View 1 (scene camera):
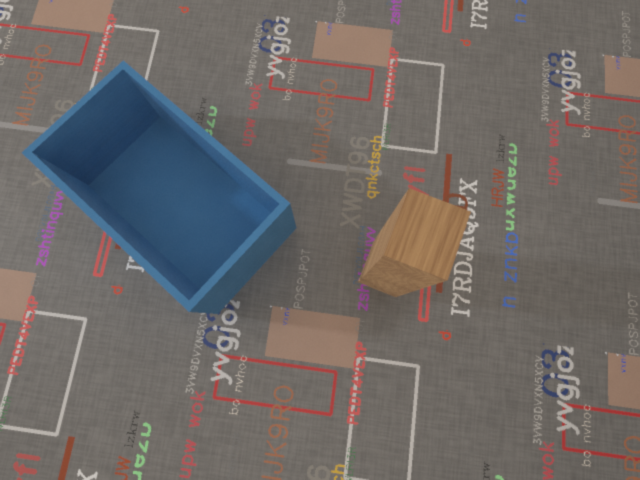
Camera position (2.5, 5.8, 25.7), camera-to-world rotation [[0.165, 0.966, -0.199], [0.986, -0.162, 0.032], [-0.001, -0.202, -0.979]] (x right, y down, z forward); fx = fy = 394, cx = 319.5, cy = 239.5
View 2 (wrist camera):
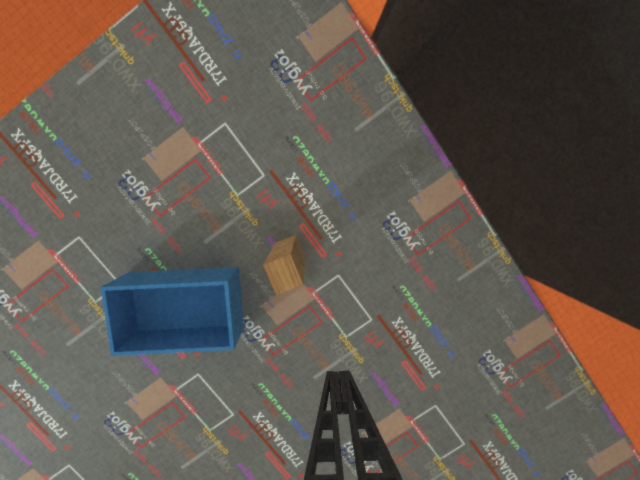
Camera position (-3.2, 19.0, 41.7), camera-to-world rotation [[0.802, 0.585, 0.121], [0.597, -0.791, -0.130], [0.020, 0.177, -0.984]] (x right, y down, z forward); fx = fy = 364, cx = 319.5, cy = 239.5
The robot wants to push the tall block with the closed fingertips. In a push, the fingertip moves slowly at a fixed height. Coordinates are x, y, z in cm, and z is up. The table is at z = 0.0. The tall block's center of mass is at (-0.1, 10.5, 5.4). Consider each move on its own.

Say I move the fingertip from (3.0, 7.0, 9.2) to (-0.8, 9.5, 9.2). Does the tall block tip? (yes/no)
yes

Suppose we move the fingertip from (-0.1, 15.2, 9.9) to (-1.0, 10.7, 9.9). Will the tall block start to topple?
Yes.
